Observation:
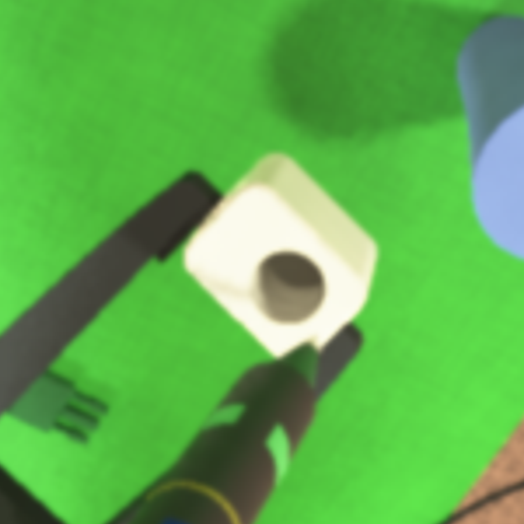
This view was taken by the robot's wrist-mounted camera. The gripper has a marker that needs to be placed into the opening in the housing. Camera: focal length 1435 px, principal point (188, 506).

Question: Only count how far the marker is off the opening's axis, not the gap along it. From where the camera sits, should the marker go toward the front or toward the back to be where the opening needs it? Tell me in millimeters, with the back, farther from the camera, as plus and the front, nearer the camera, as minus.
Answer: -3 mm
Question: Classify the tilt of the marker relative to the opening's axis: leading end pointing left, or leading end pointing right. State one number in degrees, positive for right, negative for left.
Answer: 5
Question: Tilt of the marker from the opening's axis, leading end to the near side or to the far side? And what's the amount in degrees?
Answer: 3° to the near side
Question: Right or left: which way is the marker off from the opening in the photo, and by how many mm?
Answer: Right, 8 mm
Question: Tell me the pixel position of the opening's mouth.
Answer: (287, 288)
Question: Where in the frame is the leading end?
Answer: (316, 337)
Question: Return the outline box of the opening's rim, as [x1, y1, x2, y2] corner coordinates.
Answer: [249, 250, 326, 325]
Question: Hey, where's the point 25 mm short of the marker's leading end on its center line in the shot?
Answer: (285, 384)
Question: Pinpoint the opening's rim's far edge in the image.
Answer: (274, 323)
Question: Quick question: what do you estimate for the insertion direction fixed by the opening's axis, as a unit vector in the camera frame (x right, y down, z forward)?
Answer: [0.18, -0.40, 0.90]
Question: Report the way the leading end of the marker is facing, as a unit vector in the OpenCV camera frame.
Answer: [0.28, -0.41, 0.87]
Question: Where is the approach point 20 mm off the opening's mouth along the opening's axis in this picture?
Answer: (274, 318)
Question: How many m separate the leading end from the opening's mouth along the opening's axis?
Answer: 0.011 m
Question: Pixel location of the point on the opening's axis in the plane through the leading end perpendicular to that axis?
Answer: (280, 305)
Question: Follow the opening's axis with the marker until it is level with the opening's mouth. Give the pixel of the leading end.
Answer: (322, 319)
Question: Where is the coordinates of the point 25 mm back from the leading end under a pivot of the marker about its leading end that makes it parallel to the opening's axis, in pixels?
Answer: (301, 382)
